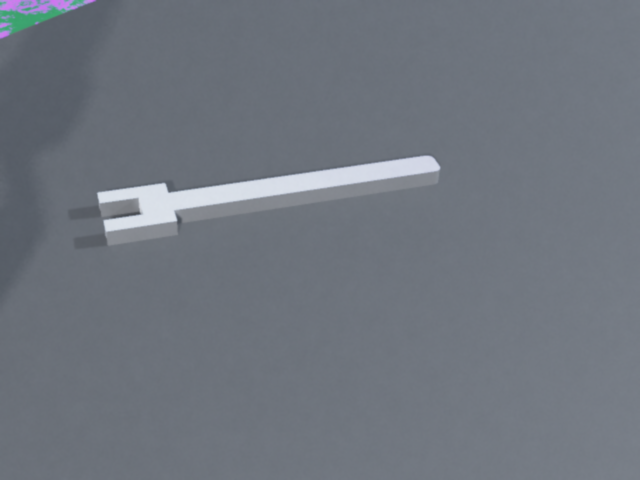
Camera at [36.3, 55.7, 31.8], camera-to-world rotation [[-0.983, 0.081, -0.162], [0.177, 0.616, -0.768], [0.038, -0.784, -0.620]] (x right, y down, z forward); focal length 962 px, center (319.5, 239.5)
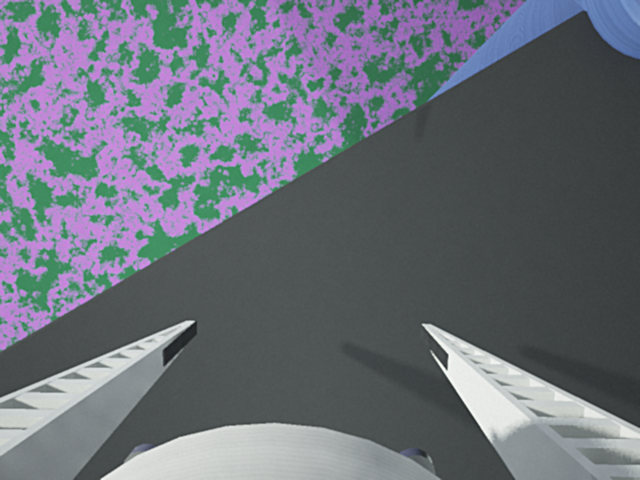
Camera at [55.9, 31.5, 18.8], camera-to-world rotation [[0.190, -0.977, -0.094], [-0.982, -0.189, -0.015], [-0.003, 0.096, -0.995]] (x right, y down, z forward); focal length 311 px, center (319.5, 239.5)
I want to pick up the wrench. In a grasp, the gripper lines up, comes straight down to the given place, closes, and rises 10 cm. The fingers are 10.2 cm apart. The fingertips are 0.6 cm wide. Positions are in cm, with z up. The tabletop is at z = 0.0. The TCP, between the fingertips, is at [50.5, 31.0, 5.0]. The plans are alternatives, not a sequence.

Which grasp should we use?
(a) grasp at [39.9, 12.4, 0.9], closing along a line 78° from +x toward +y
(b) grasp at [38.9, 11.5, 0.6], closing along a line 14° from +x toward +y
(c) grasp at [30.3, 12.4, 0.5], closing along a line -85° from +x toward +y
(c)

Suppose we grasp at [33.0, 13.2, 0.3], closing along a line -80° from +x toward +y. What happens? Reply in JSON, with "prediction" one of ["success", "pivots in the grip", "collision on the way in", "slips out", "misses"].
{"prediction": "success"}
